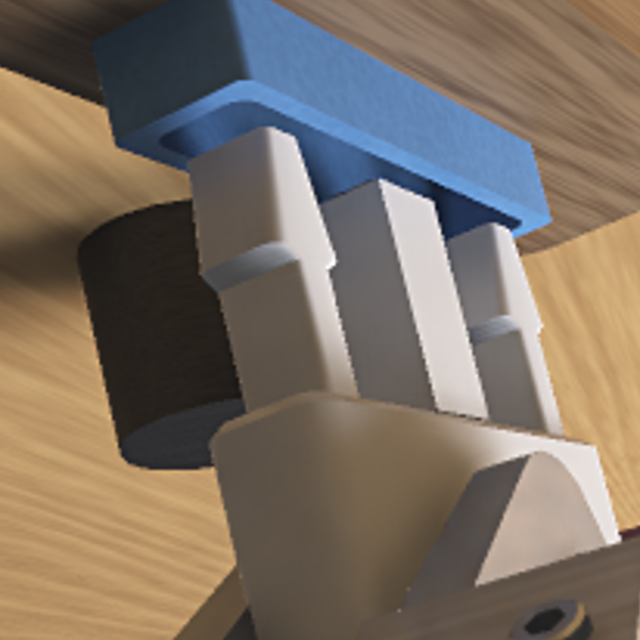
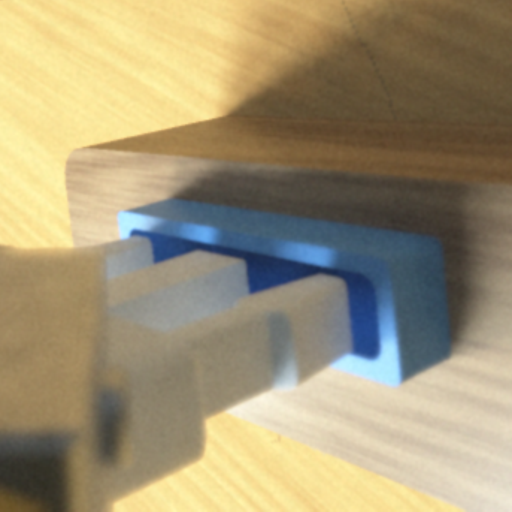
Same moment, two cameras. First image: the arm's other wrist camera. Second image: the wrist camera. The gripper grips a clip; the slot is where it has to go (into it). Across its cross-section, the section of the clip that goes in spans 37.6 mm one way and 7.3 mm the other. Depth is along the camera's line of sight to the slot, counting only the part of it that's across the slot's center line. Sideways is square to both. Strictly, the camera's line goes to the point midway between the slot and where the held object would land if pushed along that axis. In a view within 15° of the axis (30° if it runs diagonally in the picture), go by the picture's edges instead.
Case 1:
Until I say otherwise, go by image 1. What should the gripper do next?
It's lined up and straight, so push it straight in.
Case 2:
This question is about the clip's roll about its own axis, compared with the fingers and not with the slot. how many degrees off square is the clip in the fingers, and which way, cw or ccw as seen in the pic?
10° ccw
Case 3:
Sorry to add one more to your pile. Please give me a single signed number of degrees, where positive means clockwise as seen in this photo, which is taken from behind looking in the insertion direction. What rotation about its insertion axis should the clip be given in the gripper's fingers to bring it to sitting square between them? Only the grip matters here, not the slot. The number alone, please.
10
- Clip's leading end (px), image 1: x=368, y=201
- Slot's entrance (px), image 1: x=365, y=188
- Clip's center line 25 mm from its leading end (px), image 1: x=442, y=494
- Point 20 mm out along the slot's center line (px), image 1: x=424, y=421
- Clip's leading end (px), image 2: x=228, y=287
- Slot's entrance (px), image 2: x=236, y=285
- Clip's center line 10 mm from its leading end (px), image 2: x=153, y=314
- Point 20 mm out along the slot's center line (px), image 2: x=79, y=342
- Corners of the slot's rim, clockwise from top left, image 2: x=127, y=226, x=374, y=275, x=382, y=364, x=135, y=292
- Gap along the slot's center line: 1.0 mm
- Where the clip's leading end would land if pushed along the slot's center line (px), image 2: x=235, y=284
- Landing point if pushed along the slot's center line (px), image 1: x=365, y=189
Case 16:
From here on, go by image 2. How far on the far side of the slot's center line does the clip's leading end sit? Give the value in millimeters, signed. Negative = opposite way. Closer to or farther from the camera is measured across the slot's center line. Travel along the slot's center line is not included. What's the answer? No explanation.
0.1
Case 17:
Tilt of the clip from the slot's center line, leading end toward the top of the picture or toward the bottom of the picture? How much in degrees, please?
0°
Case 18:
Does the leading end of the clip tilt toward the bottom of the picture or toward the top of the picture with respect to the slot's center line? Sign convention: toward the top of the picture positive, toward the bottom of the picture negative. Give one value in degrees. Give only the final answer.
0
